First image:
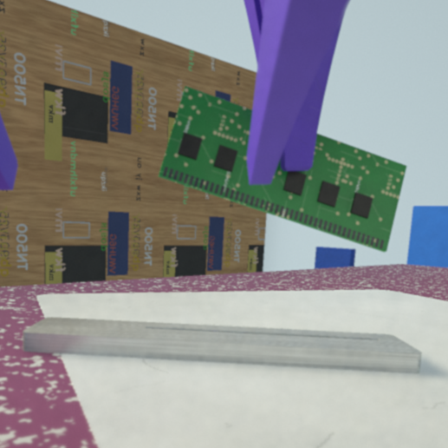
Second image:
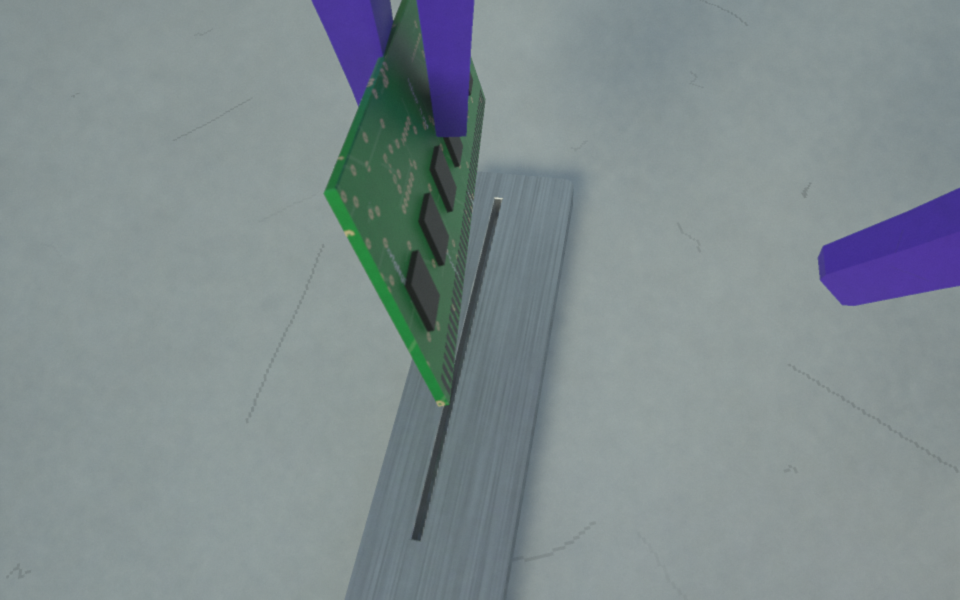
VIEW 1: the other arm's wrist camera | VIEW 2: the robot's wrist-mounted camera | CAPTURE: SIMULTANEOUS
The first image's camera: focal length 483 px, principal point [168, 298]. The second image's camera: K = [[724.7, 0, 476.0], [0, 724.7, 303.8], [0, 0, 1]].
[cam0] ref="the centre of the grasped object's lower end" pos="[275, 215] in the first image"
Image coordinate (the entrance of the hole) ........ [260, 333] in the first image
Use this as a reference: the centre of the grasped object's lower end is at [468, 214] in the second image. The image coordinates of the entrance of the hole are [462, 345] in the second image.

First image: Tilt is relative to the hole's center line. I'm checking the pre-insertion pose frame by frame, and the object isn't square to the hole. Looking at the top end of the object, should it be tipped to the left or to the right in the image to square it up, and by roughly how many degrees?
To the left, about 11°
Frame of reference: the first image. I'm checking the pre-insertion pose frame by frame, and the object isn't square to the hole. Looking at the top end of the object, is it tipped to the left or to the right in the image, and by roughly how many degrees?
To the right, about 11°
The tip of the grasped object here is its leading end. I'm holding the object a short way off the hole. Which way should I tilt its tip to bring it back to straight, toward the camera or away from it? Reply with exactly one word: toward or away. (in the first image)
away
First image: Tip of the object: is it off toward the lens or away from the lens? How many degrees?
Toward the lens, 18°
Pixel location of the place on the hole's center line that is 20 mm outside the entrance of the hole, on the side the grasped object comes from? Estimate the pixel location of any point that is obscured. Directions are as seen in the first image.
[263, 284]
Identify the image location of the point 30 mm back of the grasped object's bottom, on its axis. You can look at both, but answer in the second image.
[408, 63]
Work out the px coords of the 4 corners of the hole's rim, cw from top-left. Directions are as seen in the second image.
[493, 203], [500, 204], [422, 531], [413, 529]
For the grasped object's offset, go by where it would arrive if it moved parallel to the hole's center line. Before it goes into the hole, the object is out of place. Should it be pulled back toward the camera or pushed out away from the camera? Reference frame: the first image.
Pushed out
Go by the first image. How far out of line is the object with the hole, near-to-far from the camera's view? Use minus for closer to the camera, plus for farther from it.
-5.6 mm
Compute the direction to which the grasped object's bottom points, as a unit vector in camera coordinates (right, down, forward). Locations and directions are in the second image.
[0.31, 0.72, 0.61]
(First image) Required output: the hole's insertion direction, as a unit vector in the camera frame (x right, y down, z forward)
[-0.03, 0.99, 0.15]
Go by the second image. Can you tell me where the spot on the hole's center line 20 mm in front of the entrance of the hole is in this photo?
[452, 299]
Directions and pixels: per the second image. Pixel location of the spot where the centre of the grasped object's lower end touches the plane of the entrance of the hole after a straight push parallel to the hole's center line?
[488, 341]
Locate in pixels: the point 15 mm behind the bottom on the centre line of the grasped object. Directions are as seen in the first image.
[285, 178]
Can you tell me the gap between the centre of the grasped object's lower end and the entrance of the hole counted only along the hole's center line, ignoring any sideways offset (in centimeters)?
4.69 cm
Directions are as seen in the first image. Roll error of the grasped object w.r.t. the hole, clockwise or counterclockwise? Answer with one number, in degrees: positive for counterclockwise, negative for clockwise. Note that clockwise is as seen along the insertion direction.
11
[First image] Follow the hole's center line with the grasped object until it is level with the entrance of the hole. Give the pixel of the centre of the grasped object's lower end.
[267, 336]
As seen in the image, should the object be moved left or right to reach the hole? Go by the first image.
Left
